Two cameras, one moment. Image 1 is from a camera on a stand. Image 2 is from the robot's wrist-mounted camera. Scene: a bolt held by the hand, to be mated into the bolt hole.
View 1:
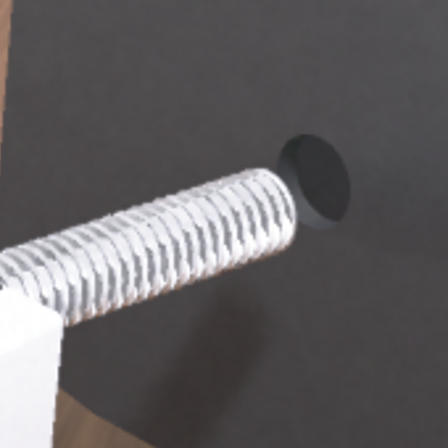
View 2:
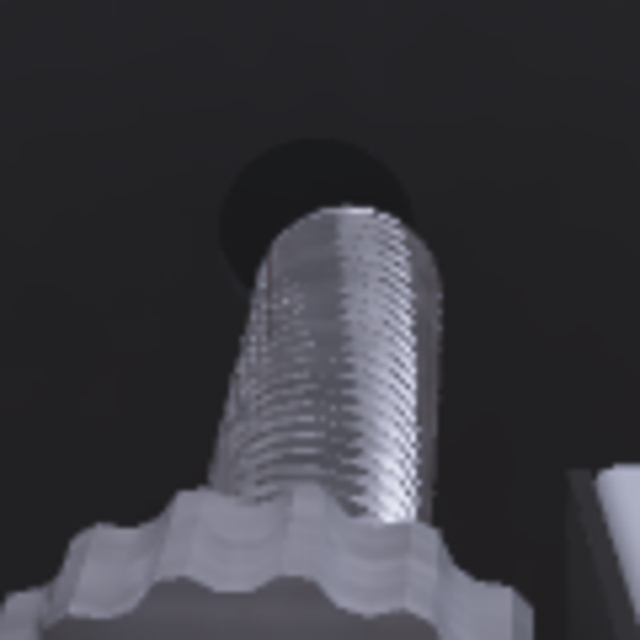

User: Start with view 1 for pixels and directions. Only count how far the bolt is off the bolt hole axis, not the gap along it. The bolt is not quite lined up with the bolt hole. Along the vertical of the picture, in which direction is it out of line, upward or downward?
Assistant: Downward

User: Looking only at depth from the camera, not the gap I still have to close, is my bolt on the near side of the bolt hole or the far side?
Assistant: It's on the near side.

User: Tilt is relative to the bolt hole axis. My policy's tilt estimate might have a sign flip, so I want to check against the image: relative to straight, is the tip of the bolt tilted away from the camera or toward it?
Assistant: The tip is tilted toward the camera.

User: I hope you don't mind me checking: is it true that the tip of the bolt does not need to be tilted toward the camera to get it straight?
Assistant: Yes

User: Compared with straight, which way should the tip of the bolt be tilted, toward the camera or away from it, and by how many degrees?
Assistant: Away from the camera, 5.1°
